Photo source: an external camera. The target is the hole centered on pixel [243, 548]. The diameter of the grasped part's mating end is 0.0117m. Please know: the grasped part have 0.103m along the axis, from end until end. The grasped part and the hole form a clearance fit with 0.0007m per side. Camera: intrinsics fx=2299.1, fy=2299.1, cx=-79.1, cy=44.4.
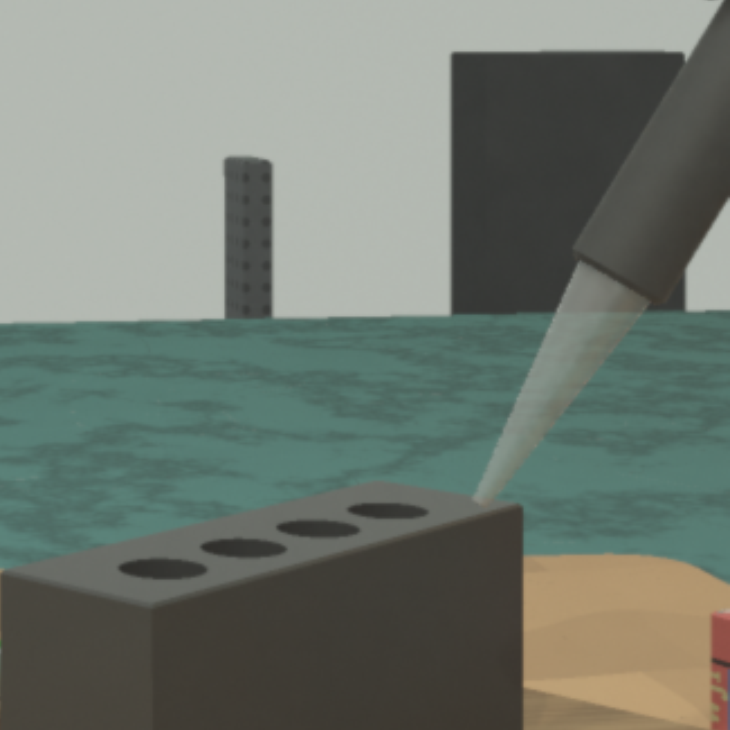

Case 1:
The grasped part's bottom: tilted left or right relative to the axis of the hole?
Left
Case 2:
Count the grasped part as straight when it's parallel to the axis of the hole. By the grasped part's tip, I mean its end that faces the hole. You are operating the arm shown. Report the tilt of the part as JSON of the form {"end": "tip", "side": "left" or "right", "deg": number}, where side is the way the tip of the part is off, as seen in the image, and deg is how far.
{"end": "tip", "side": "left", "deg": 31}
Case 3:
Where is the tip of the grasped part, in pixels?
[479, 504]
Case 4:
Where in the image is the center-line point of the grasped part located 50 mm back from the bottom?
[653, 218]
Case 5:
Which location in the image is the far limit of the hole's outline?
[245, 538]
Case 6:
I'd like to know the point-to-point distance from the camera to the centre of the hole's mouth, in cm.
35.9 cm
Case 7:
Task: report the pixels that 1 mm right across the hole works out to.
6.7
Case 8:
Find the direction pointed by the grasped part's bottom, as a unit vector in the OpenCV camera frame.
[-0.51, 0.86, 0.05]
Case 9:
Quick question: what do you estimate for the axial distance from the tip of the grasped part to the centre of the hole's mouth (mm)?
6.9 mm
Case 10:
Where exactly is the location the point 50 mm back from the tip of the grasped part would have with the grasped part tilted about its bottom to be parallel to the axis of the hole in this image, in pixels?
[478, 171]
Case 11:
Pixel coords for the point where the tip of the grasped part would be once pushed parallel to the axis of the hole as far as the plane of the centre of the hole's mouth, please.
[479, 550]
